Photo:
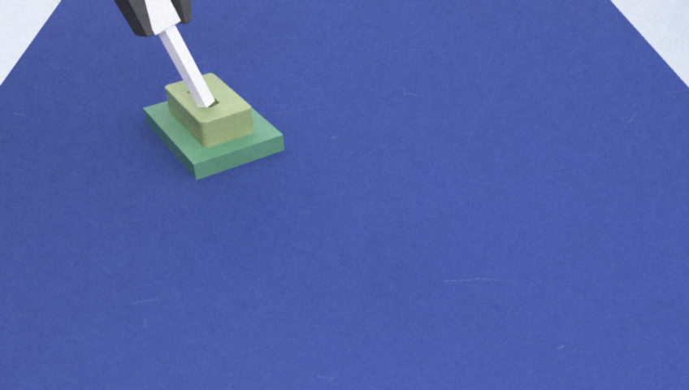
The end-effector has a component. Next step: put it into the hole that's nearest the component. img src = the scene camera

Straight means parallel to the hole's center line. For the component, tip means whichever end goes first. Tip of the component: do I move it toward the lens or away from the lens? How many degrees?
Toward the lens, 5.2°

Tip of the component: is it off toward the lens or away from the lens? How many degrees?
Away from the lens, 5.2°

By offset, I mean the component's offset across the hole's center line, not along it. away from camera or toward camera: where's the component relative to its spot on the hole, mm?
toward camera, 4.2 mm

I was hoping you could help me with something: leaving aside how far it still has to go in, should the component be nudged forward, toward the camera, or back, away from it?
back

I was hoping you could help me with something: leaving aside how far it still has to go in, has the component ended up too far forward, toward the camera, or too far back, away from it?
forward

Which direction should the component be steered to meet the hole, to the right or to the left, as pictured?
It should be steered to the right.

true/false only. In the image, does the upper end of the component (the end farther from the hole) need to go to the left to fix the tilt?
false
